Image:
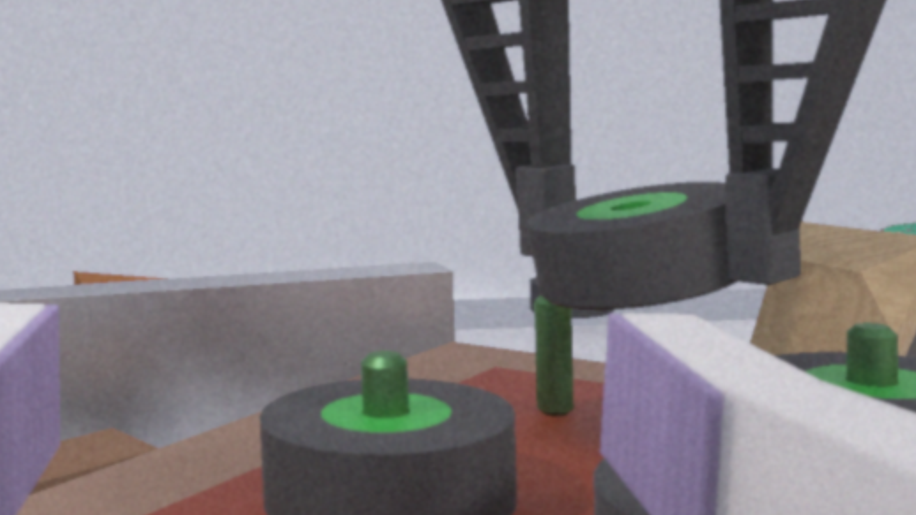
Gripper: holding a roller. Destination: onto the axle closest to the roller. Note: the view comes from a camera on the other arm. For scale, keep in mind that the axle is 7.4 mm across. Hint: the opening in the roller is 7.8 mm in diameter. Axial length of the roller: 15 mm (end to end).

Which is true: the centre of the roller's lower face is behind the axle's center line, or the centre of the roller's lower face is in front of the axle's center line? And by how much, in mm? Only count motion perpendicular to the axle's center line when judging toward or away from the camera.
in front, 1 mm

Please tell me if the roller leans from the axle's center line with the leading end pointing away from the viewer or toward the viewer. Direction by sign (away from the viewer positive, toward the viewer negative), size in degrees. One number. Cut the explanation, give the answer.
+5

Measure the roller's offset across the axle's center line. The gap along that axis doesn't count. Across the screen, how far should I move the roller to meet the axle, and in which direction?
17 mm to the left

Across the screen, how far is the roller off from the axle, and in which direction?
17 mm to the right

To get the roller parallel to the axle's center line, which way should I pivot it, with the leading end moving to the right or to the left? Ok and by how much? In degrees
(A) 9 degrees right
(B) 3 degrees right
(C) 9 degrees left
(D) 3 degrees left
C

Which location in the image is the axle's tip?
(552, 295)

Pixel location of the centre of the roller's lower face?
(644, 279)

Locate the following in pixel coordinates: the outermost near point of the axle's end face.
(552, 297)

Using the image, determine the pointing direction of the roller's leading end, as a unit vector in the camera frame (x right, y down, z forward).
[0.21, 0.97, 0.10]

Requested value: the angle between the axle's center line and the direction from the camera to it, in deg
79 degrees

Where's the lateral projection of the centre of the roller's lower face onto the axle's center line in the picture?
(552, 278)

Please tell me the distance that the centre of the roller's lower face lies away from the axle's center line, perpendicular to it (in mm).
17 mm
